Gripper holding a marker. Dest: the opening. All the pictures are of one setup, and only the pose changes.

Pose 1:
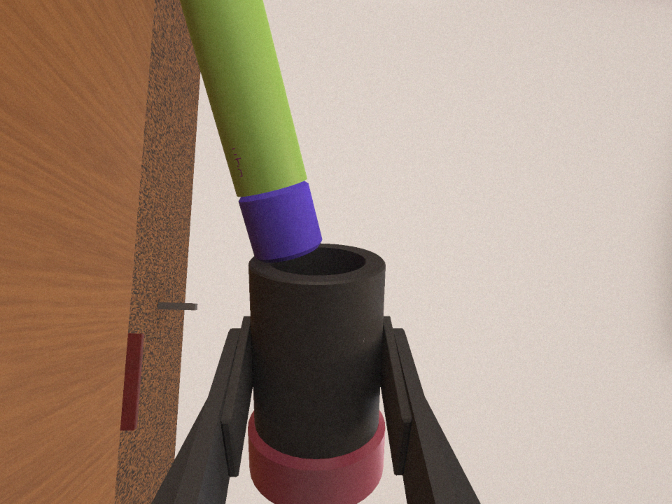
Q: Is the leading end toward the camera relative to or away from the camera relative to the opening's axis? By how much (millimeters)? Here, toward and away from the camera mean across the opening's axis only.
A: 0 mm

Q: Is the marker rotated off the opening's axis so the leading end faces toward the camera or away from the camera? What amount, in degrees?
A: toward, 1.0°
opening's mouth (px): (317, 260)

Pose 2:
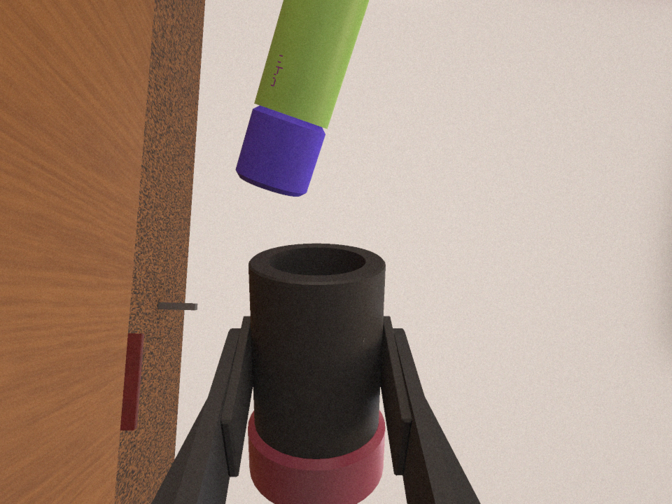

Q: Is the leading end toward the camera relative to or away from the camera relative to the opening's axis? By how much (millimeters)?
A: toward, 1 mm
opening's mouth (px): (317, 260)

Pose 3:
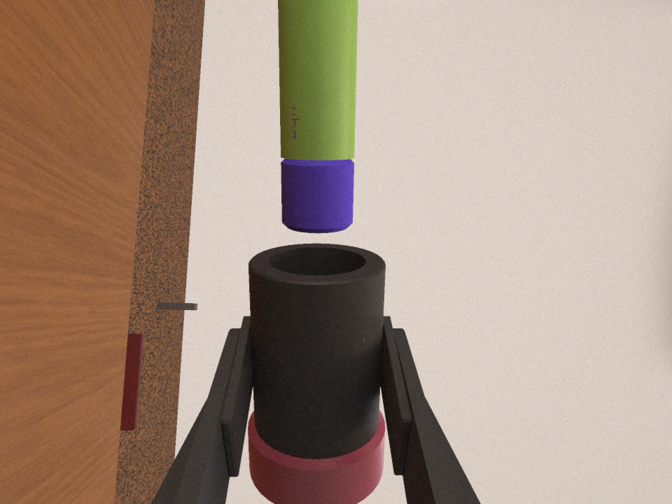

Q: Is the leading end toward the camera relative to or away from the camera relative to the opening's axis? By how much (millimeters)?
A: 0 mm

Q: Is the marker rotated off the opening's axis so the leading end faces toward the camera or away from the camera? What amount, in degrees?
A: 0.0°
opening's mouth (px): (317, 260)

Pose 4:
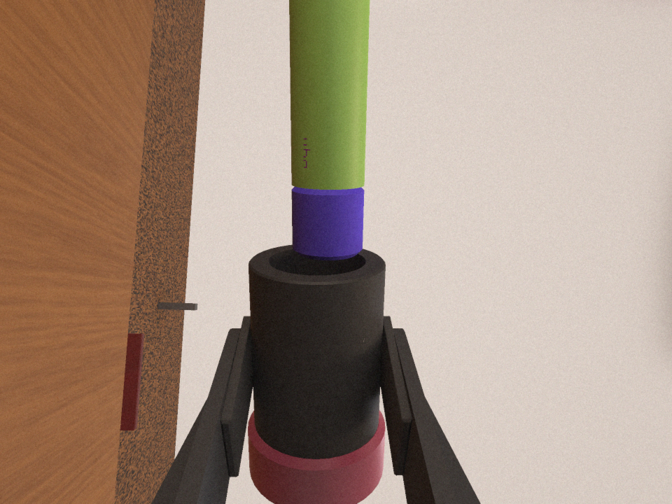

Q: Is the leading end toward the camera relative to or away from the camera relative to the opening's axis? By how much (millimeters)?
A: 0 mm

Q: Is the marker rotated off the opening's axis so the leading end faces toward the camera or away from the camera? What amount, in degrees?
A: 0.0°
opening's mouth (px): (317, 260)

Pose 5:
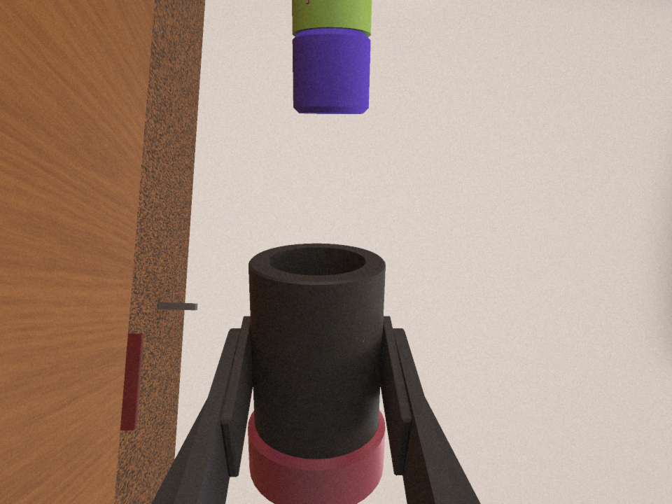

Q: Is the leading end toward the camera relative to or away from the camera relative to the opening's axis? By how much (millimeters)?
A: 0 mm

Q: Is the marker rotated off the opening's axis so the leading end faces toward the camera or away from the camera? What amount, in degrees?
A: toward, 0.2°
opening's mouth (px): (317, 260)

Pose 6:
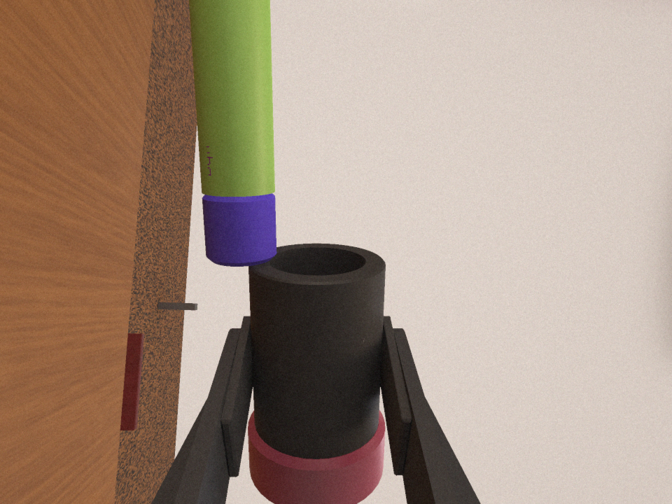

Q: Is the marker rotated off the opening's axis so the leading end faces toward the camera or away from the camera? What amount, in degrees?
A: toward, 0.8°
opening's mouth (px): (317, 260)

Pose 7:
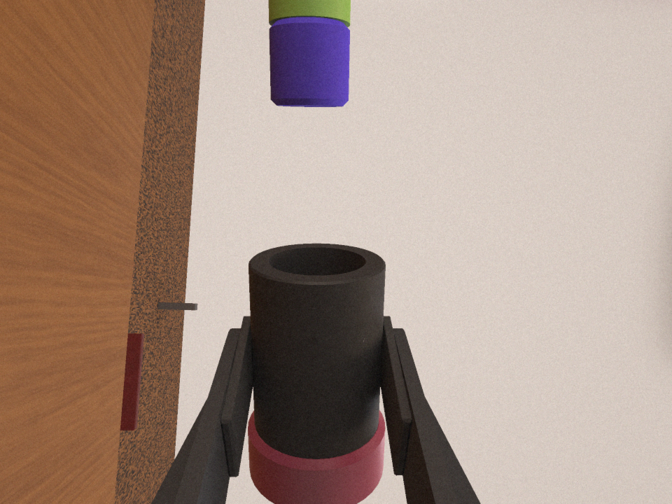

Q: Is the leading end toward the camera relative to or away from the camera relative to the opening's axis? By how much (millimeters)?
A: toward, 2 mm

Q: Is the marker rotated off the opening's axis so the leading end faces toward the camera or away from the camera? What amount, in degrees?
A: away, 0.1°
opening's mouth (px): (317, 260)

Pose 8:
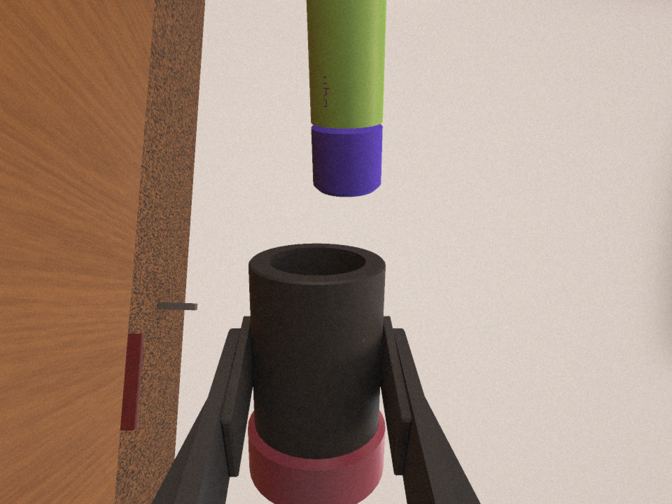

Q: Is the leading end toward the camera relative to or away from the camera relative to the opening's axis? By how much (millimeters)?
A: away, 7 mm

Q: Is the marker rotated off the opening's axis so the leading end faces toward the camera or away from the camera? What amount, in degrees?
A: away, 10.3°
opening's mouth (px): (317, 260)
